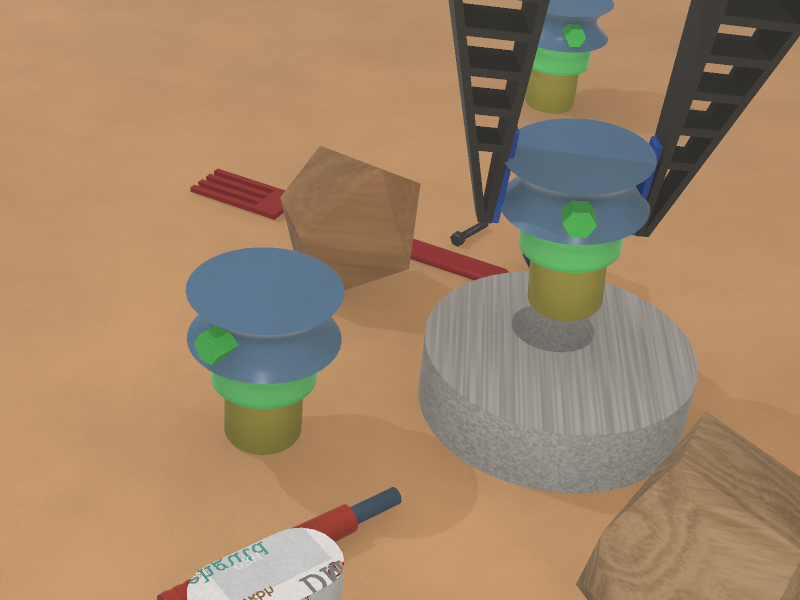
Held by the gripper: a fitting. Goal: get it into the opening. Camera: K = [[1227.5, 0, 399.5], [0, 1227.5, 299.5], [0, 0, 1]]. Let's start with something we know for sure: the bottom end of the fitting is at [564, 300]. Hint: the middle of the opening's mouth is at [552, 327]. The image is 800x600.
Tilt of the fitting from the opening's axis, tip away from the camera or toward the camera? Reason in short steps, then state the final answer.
If it were straight, the fitting would be seen about 57° from end-on
It's seen about 54° from end-on
Its upper end leans 57 - 54 = 3° toward the camera, so its tip points away from the camera
Answer: Away
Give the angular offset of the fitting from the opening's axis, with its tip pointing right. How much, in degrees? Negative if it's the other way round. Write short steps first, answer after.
Tip at [564, 300]
30 mm back along its center line: [572, 215]
If it were straight, that would be at [580, 213]
The difference has a component of 7.2 px left
At about 3.52 px/mm, that's 7.2 / 3.52 = 2.0 mm
Its upper end leans asin(2.0 / 30) = 4° that way, so its tip points right
Answer: 4
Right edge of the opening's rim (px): [594, 334]
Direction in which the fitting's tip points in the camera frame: [0.00, 0.81, 0.59]
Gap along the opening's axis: 11.2 mm
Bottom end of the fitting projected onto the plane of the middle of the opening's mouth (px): [559, 330]
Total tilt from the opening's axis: 5°
